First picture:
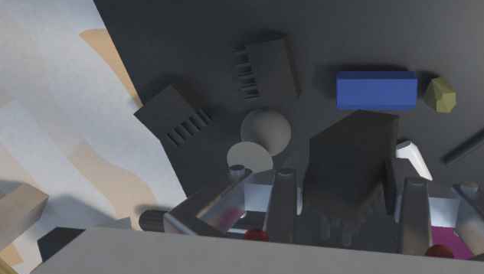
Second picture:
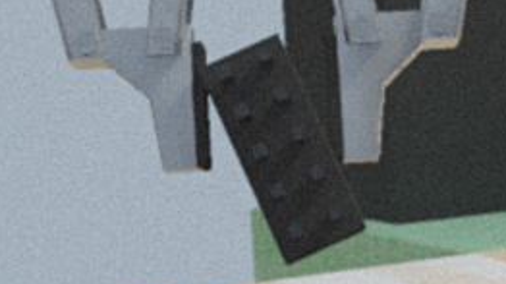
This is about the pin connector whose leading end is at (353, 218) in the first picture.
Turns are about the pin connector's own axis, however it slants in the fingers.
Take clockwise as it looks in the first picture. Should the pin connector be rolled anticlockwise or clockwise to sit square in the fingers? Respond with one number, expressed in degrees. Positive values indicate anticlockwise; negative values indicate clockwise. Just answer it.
21.1

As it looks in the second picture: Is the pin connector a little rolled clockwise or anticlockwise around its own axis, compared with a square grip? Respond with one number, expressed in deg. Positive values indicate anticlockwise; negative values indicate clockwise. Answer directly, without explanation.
21.1

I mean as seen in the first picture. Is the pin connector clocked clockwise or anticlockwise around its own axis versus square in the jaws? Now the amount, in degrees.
21.1° clockwise
